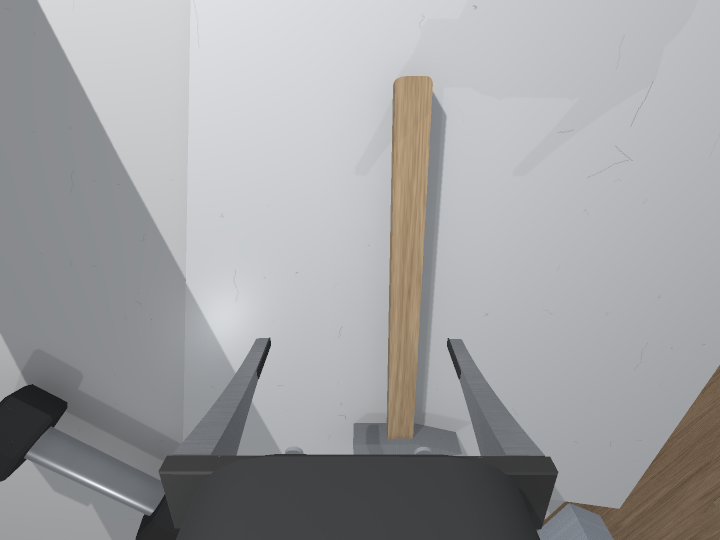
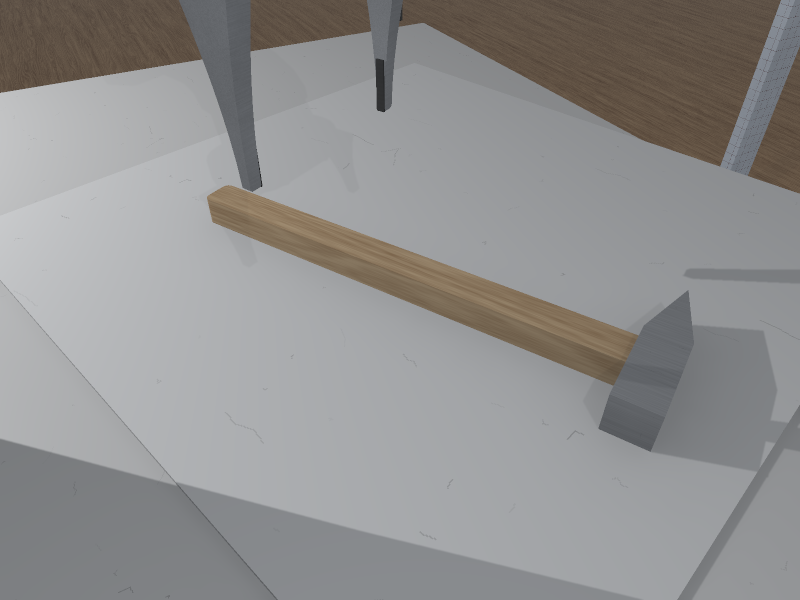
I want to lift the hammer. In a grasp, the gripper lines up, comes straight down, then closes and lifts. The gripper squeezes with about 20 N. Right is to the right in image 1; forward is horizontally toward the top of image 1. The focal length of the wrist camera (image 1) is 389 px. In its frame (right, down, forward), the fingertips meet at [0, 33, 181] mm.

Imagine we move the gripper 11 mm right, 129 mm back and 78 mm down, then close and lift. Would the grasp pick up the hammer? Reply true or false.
true

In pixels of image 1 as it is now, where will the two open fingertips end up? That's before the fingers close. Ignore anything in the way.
[320, 422] and [425, 423]
